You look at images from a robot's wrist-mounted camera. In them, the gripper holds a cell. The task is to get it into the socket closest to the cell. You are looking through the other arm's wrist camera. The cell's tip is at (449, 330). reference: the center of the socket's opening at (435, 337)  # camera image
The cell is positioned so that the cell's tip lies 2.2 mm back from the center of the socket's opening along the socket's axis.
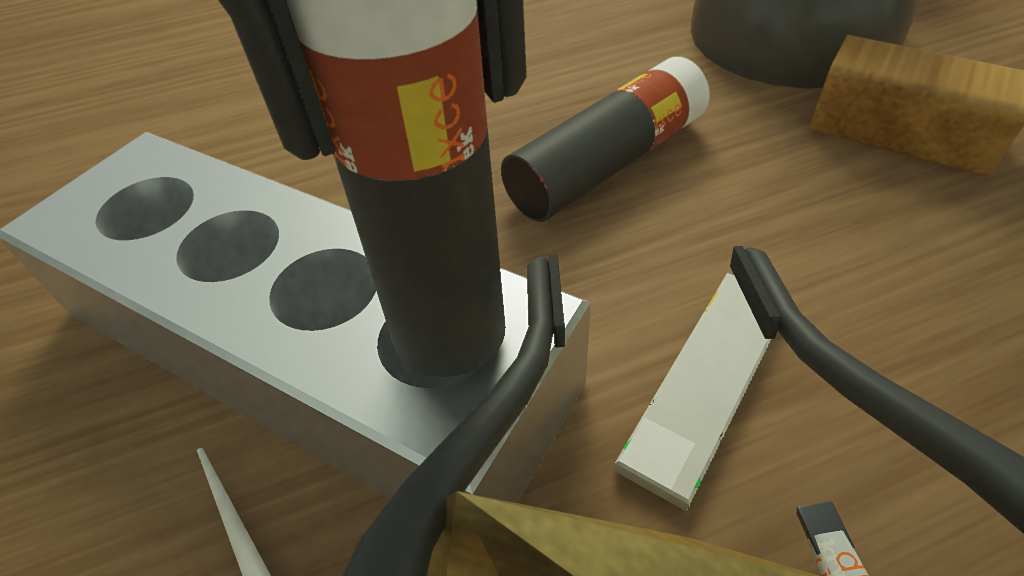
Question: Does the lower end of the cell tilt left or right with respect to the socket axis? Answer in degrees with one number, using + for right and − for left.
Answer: -1

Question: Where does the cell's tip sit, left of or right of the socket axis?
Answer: Right

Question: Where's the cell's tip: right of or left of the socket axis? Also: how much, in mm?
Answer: Right, 2.8 mm

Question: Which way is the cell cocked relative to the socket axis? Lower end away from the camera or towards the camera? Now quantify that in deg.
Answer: Towards, 1°

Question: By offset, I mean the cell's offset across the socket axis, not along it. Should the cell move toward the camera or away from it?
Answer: away

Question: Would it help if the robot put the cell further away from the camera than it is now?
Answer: Yes
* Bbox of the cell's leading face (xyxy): [393, 288, 505, 377]
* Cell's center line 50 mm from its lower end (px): (400, 87)
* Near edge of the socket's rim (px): (446, 385)
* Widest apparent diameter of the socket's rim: 118 px
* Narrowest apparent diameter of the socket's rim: 93 px
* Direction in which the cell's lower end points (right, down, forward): [0.05, 0.66, 0.75]
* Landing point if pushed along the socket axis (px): (450, 337)
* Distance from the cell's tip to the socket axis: 2.9 mm
